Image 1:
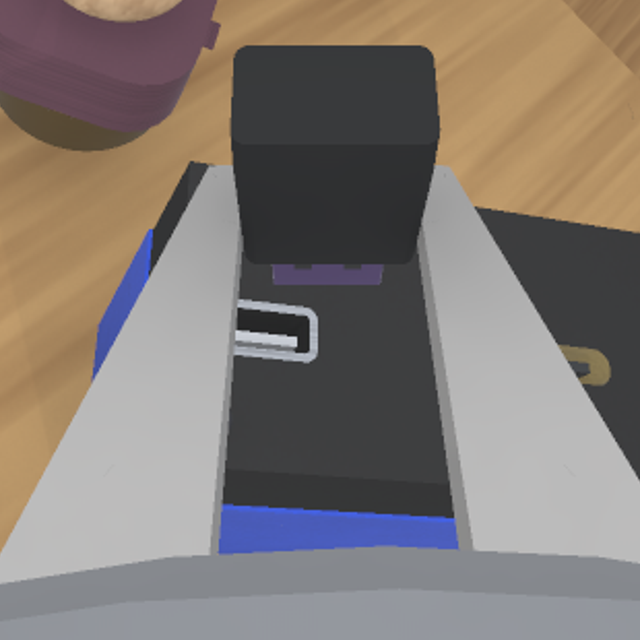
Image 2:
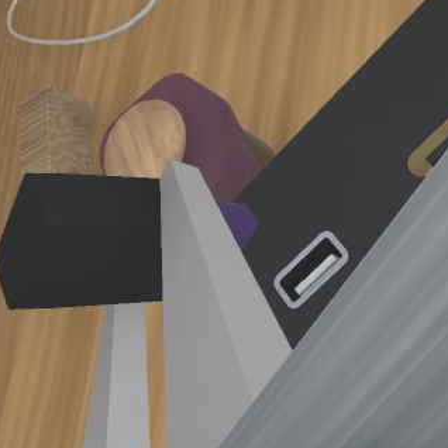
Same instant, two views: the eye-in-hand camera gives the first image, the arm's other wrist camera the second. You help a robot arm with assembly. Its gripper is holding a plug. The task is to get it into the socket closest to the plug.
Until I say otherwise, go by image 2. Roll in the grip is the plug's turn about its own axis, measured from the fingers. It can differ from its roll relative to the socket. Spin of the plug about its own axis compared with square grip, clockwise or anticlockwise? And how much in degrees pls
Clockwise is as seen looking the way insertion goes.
0.0°
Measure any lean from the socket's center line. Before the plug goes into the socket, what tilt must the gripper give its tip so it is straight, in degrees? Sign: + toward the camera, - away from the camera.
-10.2°
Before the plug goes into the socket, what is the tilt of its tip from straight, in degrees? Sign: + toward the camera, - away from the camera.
+10.2°
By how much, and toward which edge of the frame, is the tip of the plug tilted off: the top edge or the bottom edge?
16.6° toward the top edge
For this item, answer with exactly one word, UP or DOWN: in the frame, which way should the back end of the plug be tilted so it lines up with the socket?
UP
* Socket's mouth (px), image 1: (264,329)
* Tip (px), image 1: (326,266)
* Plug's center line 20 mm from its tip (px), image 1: (330,186)
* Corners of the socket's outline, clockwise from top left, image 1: (219,305), (309,316), (309,354), (217,344)
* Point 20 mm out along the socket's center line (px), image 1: (315,278)
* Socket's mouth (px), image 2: (310,269)
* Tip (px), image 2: (236,240)
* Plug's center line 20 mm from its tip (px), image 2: (128,241)
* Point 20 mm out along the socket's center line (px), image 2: (249,245)
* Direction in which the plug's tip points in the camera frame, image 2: [0.85, 0.06, 0.53]
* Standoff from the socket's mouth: 24 mm
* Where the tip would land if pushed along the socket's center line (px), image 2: (309,269)
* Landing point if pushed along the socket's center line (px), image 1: (264,329)
